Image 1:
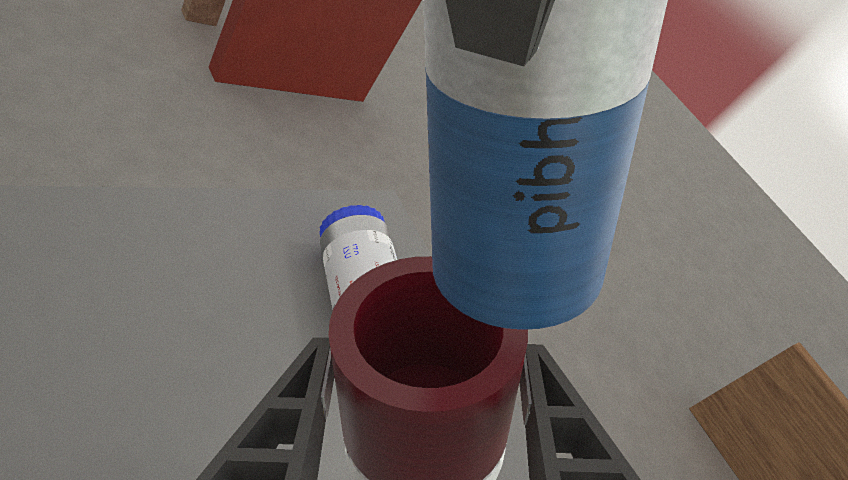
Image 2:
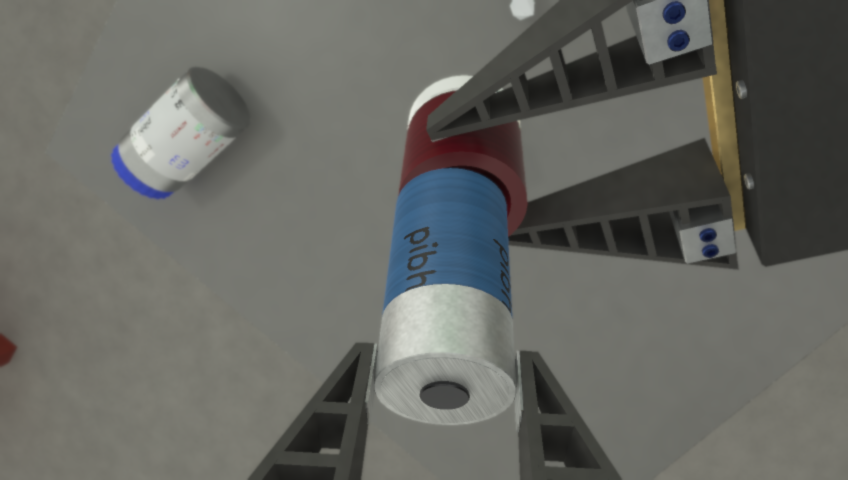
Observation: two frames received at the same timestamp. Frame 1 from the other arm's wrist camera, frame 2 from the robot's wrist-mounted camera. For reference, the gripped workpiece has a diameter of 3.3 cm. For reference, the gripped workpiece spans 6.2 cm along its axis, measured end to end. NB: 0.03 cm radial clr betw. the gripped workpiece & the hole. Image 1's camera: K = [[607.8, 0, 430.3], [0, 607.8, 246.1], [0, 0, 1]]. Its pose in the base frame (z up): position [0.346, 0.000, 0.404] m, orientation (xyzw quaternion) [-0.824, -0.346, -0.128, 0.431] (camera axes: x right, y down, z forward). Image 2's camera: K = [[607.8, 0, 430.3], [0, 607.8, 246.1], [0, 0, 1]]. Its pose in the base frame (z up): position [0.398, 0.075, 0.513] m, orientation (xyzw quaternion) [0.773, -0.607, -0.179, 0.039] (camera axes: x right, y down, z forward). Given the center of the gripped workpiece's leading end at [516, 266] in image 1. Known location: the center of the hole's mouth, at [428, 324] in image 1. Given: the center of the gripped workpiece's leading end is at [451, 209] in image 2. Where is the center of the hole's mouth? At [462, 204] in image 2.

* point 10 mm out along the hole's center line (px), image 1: [429, 294]
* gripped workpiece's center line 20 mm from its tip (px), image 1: [524, 182]
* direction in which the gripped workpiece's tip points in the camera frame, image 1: [0.03, 0.75, 0.66]
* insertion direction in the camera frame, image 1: [-0.02, 0.73, 0.68]
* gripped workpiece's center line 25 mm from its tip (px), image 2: [448, 273]
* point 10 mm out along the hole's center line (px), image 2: [461, 224]
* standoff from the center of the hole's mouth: 22.3 mm
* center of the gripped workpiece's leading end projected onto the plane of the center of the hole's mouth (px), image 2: [453, 165]
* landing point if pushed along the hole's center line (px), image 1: [504, 338]
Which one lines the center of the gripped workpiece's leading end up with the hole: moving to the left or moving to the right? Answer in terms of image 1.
left
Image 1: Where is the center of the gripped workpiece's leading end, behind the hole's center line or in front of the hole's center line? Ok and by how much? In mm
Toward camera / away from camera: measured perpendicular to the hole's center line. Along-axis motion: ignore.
in front, 1.6 mm
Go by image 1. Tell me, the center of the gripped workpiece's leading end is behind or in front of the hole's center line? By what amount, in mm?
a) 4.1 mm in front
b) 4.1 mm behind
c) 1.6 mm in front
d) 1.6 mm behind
c
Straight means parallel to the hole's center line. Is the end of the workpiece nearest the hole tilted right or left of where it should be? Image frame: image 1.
right
